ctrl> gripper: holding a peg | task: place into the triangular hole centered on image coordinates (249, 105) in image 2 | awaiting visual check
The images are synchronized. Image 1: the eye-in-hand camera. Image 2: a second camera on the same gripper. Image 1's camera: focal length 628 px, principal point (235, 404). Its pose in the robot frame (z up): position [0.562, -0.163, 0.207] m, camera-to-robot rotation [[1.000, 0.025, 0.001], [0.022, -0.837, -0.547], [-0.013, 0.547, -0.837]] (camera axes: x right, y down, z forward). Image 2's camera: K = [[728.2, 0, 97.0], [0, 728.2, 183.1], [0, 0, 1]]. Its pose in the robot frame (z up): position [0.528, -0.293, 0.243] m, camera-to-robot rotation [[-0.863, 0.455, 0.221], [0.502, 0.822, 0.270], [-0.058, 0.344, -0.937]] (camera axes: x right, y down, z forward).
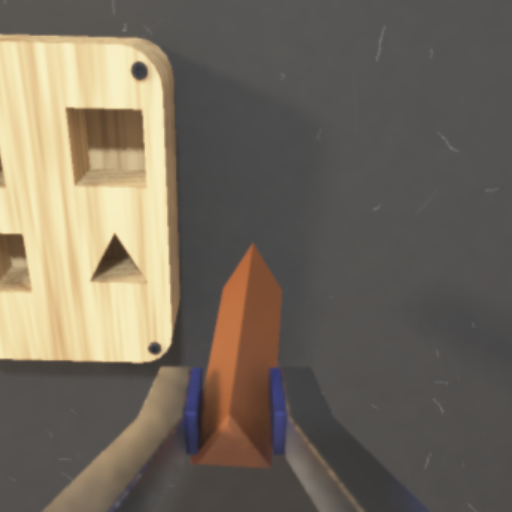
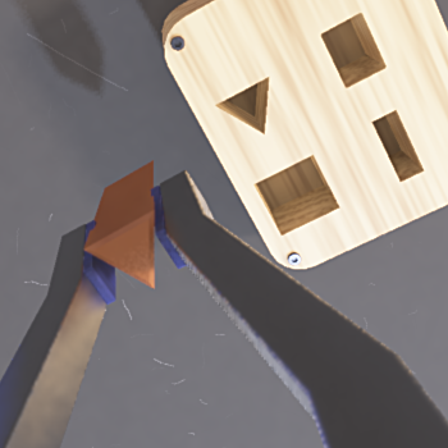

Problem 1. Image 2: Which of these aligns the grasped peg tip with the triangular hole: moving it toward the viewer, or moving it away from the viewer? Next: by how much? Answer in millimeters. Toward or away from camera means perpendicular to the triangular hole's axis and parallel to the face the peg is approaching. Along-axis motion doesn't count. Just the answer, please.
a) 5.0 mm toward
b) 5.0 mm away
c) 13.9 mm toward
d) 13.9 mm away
c
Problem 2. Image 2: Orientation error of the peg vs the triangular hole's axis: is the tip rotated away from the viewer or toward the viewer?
Away
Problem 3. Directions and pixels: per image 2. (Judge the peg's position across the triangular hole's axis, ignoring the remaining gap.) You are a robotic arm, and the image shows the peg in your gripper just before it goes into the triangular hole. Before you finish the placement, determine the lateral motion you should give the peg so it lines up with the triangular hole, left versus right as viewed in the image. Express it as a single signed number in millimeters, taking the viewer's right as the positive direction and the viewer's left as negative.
+37.5 mm
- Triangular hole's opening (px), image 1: (117, 266)
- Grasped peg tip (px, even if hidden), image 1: (252, 272)
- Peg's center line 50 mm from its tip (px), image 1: (237, 388)
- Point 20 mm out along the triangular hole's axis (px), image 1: (104, 293)
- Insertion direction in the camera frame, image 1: [0.01, -0.55, 0.84]
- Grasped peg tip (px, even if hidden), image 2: (137, 187)
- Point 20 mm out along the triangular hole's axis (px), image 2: (259, 123)
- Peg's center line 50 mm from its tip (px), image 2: (132, 227)
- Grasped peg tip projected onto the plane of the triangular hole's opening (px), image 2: (137, 175)
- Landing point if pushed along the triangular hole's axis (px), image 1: (252, 259)
